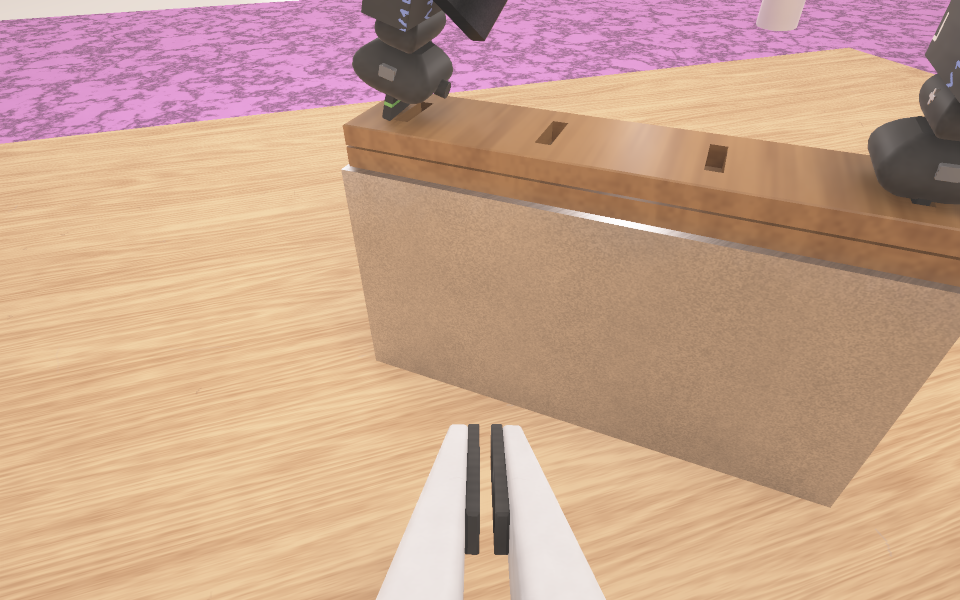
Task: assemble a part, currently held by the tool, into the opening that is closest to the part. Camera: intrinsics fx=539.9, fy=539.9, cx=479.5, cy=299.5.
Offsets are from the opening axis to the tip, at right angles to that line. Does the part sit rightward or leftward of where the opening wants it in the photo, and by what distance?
Leftward, 5.4 mm
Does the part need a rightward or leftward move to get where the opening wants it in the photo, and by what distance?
Rightward, 5.4 mm
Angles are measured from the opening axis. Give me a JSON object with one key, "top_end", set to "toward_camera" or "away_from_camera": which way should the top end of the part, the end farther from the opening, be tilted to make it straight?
{"top_end": "away_from_camera"}
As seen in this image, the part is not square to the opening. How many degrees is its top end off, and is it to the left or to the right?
15 degrees, to the right
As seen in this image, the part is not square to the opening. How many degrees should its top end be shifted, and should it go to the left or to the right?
15 degrees, to the left
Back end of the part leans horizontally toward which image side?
Right
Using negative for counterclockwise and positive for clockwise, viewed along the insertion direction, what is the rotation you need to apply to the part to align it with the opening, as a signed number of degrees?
+4°
